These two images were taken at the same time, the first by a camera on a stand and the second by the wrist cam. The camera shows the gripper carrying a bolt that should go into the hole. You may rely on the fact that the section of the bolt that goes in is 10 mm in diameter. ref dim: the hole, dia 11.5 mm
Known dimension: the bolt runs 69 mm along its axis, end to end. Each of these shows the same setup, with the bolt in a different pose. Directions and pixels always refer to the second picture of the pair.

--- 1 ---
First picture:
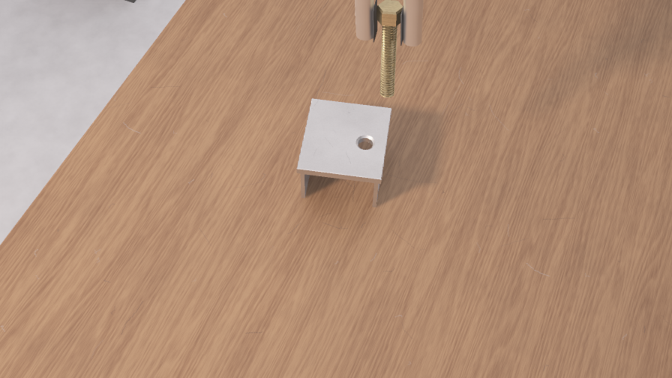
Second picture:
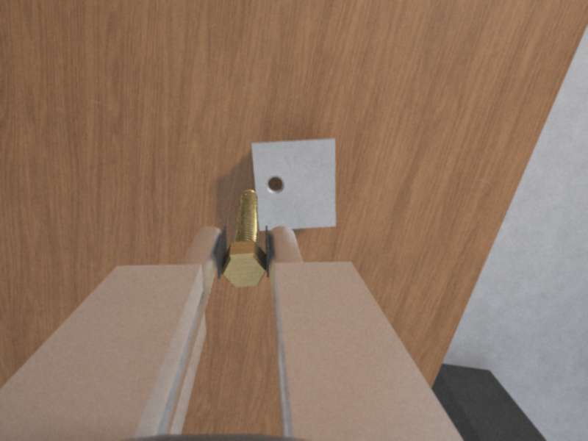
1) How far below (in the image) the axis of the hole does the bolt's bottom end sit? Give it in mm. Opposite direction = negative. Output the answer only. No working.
-6.7
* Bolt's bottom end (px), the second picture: x=249, y=197

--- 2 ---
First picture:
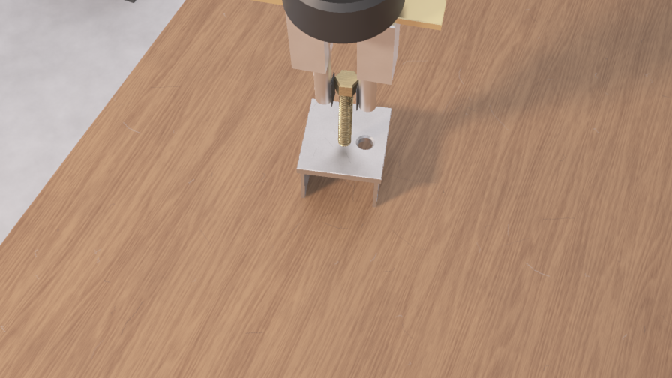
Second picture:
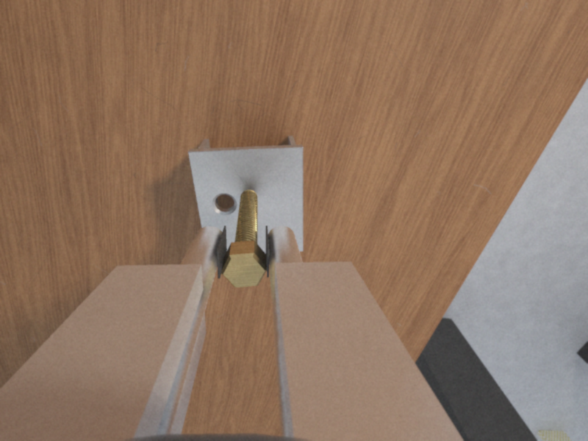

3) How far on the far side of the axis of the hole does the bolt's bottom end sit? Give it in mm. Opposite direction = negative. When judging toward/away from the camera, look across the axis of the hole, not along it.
-9.3
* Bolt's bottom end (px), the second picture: x=249, y=197

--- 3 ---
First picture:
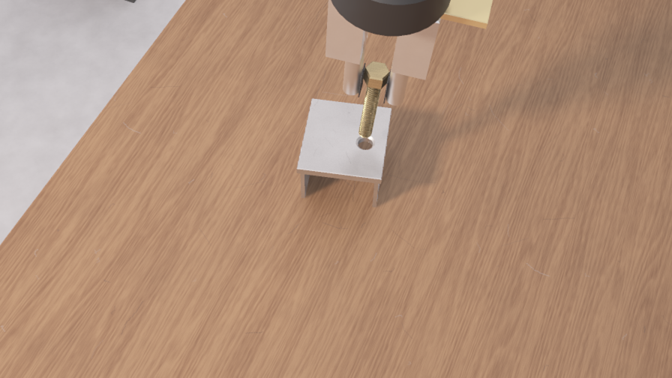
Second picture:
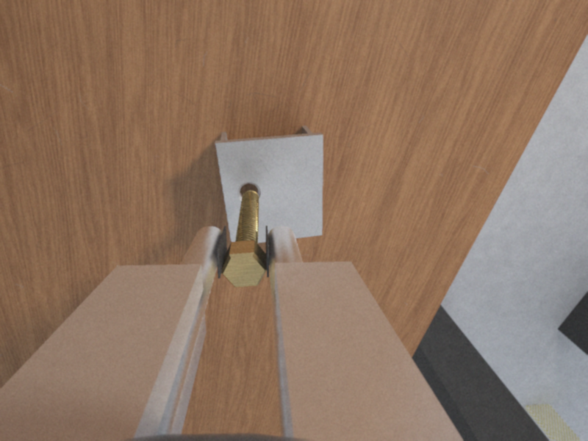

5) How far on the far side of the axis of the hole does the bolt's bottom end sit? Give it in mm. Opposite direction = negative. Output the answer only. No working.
-3.4
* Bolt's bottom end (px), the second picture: x=250, y=198

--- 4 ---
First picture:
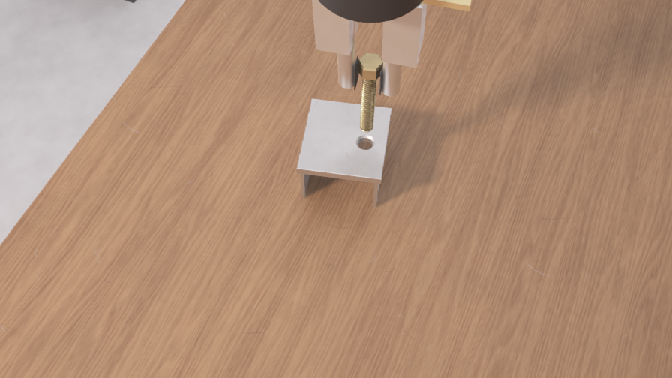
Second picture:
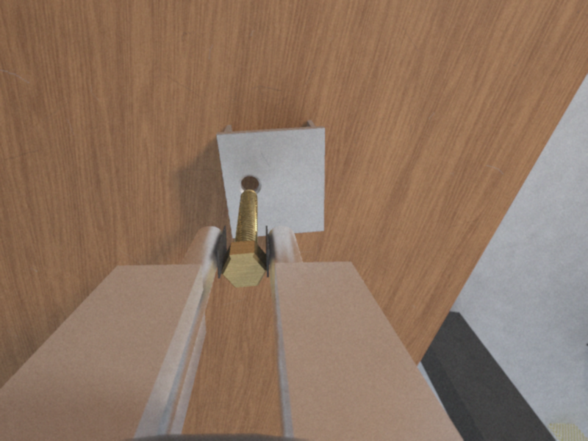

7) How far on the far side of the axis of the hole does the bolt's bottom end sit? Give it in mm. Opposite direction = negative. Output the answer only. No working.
0.0
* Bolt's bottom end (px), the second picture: x=249, y=197

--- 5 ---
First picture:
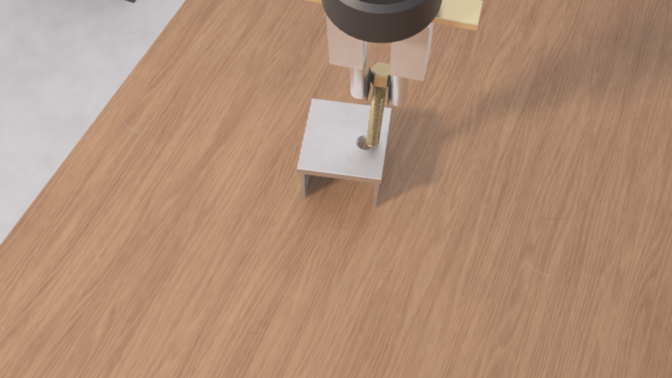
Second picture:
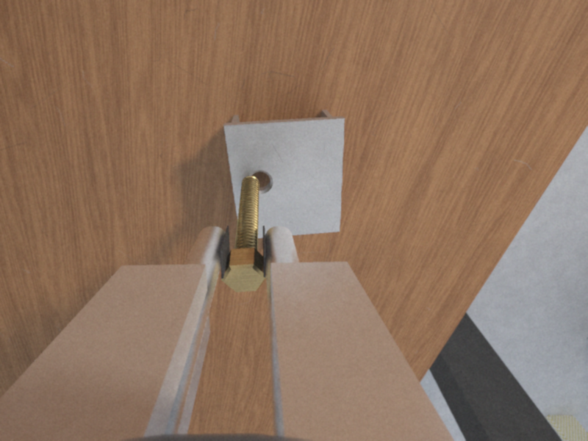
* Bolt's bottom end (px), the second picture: x=250, y=183
